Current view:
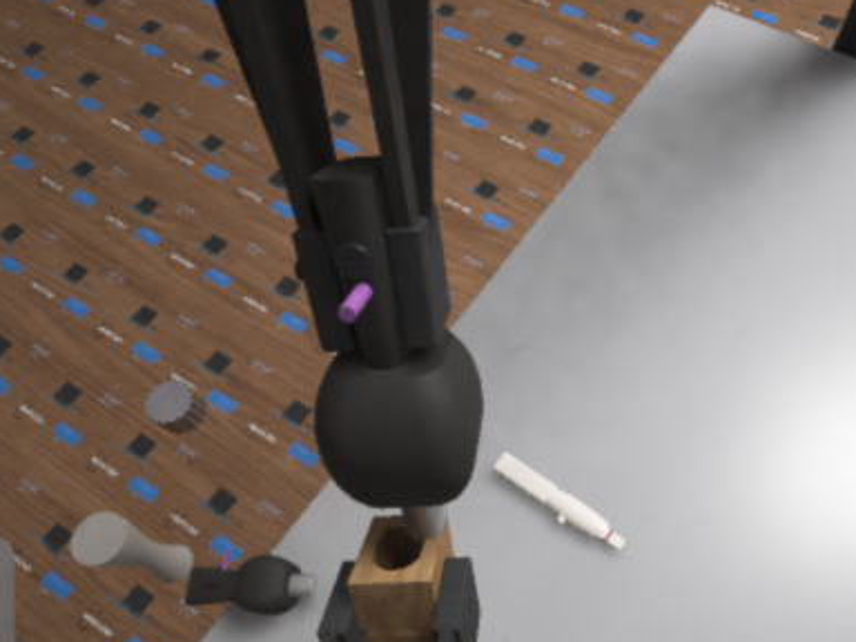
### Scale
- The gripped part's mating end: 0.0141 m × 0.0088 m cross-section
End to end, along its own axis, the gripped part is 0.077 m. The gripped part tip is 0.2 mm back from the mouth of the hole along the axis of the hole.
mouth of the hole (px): (399, 545)
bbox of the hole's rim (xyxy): [373, 523, 424, 568]
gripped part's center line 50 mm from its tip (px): (385, 318)
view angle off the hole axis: 51°
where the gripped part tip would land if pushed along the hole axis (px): (427, 522)
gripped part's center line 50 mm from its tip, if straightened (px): (385, 318)

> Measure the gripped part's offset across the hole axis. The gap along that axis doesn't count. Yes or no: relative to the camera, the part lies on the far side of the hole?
Yes

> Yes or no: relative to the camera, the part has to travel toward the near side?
Yes

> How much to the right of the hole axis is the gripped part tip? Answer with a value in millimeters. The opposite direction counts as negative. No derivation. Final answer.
7.2

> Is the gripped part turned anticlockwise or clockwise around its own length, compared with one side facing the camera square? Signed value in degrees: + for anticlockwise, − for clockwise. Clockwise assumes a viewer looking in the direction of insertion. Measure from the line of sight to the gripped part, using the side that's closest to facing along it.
-16
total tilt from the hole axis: 0°
